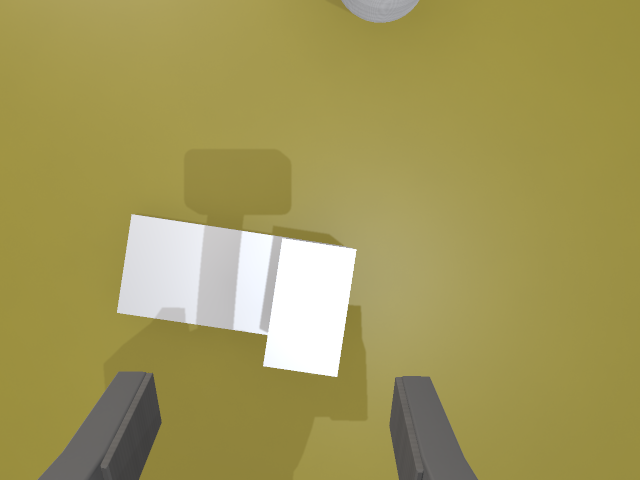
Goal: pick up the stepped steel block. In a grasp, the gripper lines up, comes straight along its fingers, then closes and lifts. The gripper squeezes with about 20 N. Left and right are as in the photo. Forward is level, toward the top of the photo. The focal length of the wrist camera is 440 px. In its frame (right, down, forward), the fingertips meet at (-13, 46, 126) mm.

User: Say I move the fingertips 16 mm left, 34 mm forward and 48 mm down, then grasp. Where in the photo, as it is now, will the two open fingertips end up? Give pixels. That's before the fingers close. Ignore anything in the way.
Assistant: (160, 267) and (330, 271)

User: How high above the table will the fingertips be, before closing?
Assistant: 34 mm

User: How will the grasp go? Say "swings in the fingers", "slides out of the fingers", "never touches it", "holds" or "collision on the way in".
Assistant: collision on the way in

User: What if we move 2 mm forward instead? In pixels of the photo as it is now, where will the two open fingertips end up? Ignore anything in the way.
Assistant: (158, 389) and (391, 393)

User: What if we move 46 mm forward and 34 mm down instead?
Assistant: (191, 235) and (375, 239)
